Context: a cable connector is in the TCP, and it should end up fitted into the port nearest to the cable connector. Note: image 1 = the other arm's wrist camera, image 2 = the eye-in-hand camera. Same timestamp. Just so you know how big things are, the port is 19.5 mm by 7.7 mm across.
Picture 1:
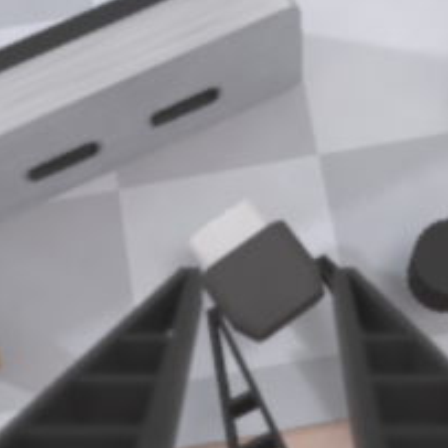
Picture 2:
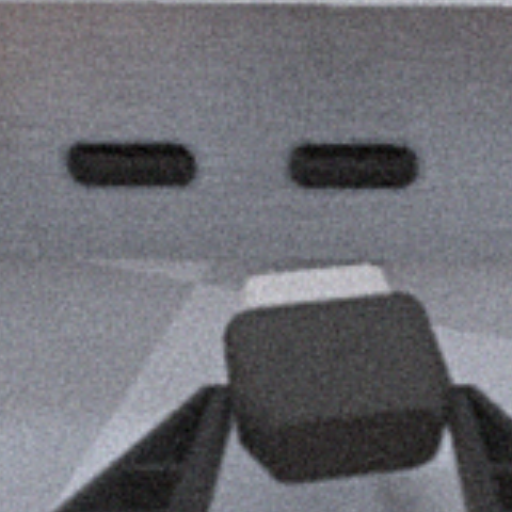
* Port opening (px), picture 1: (184, 107)
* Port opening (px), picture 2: (353, 167)
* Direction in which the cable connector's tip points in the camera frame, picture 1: [-0.59, -0.76, 0.26]
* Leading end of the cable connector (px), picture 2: (313, 291)
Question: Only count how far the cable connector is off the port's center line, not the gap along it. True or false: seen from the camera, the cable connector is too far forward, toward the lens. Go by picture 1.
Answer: True
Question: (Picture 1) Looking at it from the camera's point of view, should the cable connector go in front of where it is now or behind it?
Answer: behind
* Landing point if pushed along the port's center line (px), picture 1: (165, 114)
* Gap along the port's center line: 32 mm
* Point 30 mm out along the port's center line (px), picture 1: (234, 206)
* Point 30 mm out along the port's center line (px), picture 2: (353, 285)
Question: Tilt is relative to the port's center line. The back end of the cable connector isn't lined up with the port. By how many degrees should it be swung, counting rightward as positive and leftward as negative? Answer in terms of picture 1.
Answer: -10°
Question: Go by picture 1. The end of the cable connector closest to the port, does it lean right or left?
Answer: It leans left.
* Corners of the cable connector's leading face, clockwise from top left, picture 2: (239, 276), (385, 261), (384, 305), (242, 321)
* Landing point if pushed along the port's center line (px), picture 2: (318, 162)
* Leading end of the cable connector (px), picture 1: (219, 222)
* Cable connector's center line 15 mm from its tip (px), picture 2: (332, 363)
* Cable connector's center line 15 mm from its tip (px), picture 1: (255, 269)
